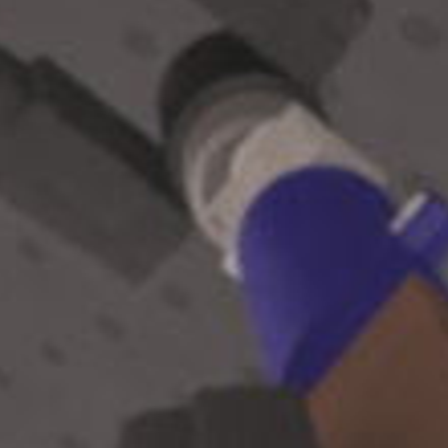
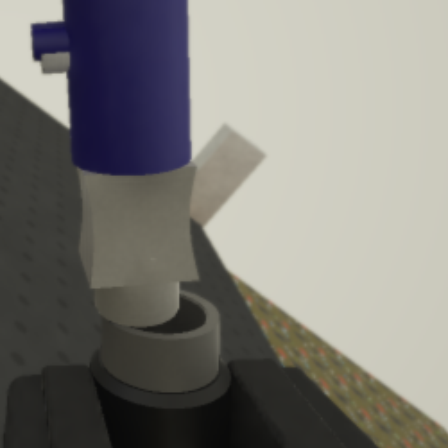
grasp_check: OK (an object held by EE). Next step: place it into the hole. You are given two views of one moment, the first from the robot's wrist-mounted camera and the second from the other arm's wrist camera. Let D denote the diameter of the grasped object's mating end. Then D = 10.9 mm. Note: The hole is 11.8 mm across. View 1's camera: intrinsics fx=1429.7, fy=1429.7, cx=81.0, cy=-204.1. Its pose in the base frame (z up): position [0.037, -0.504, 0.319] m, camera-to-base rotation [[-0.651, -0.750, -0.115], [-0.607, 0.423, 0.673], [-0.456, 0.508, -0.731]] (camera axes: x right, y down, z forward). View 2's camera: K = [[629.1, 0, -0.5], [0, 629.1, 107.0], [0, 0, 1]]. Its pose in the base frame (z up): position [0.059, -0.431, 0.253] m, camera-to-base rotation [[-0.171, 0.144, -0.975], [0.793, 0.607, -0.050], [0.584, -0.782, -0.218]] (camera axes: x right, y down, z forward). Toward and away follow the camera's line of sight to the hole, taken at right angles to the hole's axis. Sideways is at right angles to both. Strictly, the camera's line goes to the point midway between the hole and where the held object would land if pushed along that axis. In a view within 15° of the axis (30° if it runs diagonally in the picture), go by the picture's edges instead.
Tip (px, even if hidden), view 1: (286, 171)
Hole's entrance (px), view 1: (263, 187)
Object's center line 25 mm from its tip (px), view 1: (331, 270)
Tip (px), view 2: (136, 305)
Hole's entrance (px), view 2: (158, 310)
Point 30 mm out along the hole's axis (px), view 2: (160, 81)
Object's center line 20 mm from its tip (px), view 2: (130, 159)
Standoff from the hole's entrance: 0.05 cm
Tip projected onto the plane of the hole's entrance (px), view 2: (136, 309)
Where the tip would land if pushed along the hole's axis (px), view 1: (285, 169)
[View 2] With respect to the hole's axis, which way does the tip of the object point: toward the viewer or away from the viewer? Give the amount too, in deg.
Away, 4°
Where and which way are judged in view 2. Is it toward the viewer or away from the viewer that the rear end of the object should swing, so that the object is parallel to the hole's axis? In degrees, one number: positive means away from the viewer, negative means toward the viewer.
4
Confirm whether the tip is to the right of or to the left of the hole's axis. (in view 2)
Left
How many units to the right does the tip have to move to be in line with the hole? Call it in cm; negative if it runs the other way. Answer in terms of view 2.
0.29
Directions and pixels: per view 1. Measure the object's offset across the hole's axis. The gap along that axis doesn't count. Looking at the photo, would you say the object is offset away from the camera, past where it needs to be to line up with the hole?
No
